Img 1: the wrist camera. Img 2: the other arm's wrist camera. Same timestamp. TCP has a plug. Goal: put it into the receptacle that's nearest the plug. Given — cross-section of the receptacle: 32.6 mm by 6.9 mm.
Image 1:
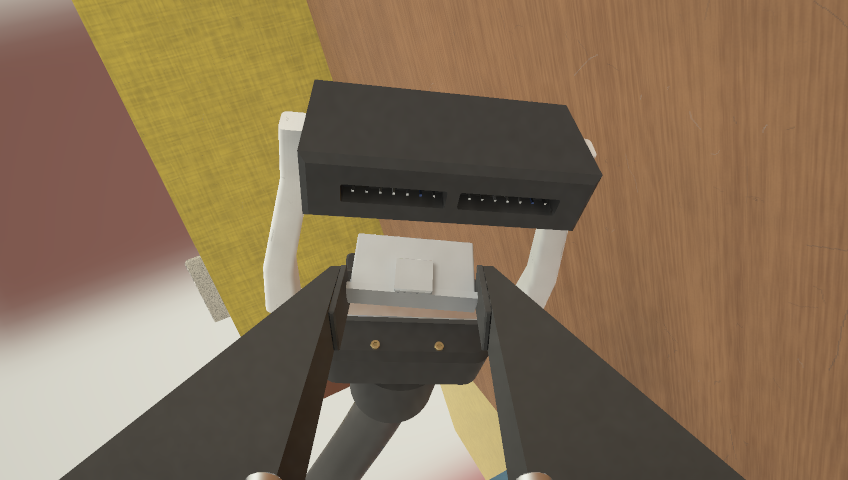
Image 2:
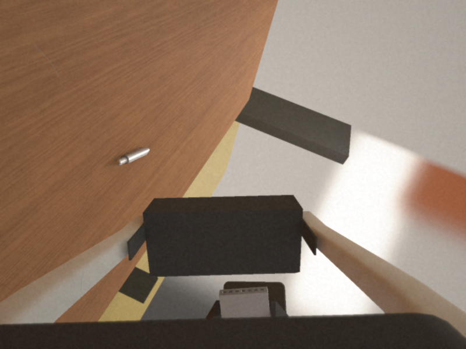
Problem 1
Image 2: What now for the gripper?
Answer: Swing the plug's tail end 5 deg to the left and 5 deg away from the viewer, pivoting on its leading end. Twist it 3 deg clockwise, as seen from its tail end. Move the plug 6.1 mm to the right and 2.4 mm away from the viewer. Then slide it straight in.
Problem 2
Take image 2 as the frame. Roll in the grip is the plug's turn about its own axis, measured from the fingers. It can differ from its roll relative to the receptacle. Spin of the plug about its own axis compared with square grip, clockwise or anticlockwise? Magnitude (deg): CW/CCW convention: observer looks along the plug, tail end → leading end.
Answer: clockwise, 5 deg
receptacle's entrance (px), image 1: (393, 196)
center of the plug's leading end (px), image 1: (415, 244)
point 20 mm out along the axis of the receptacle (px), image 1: (394, 244)
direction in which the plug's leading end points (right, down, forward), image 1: [0.04, -0.78, 0.62]
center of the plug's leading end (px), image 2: (243, 290)
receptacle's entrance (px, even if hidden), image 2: (252, 265)
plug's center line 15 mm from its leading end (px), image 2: (245, 310)
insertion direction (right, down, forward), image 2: [-0.02, -0.97, -0.26]
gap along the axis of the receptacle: 17.8 mm
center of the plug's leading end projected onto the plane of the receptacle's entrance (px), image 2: (242, 267)
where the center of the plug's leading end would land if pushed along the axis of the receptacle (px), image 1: (413, 203)
